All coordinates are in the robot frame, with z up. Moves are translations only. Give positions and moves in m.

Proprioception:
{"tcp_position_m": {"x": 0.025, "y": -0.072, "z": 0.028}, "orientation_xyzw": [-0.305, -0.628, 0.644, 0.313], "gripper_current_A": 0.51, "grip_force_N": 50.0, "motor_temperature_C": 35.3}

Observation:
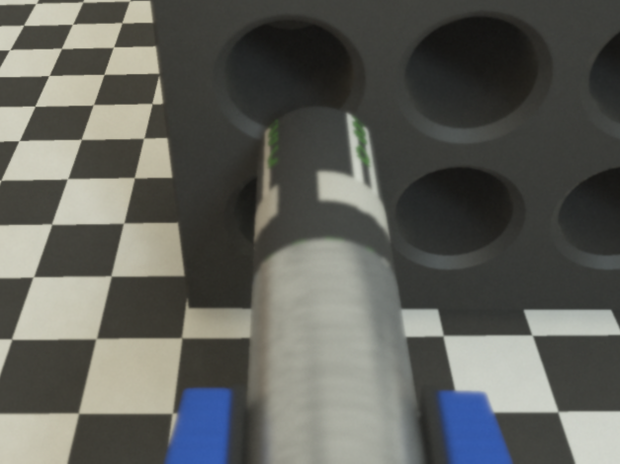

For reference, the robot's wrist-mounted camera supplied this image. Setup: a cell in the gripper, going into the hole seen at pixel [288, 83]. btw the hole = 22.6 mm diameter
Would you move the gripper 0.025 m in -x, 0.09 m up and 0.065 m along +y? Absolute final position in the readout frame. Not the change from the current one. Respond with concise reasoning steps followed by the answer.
Now at {"x": 0.025, "y": -0.072, "z": 0.028}
Move by {"x": -0.025, "y": 0.065, "z": 0.090}
x: 0.025 - 0.025 = 0.000
y: -0.072 + 0.065 = -0.007
z: 0.028 + 0.090 = 0.118
Answer: {"x": 0.000, "y": -0.007, "z": 0.118}
